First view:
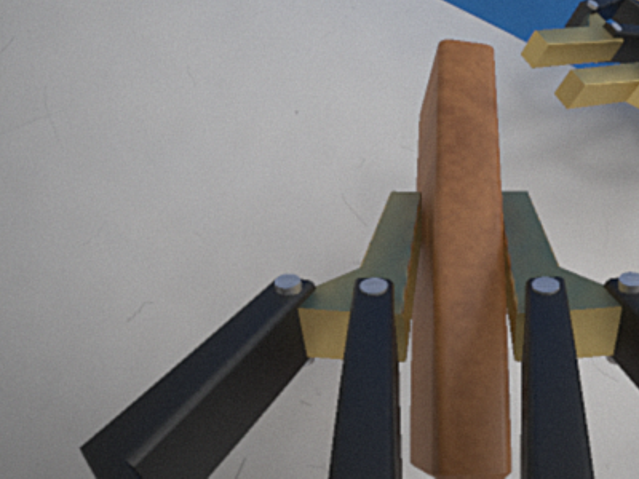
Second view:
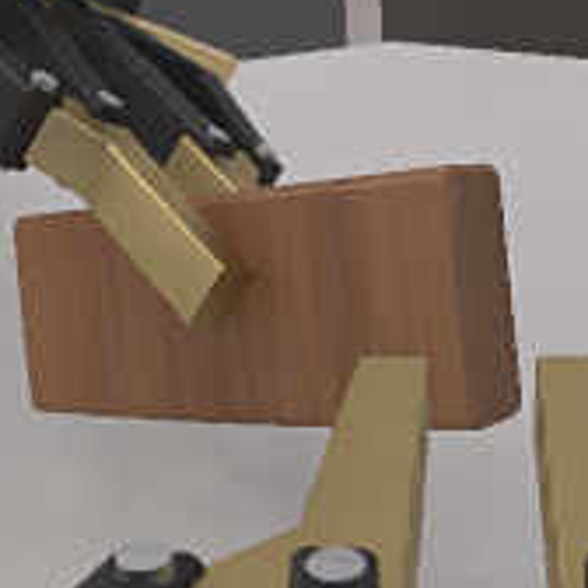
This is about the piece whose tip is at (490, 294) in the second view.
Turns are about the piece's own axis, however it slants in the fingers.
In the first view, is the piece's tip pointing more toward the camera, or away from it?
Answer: away

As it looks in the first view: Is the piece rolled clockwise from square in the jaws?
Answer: yes
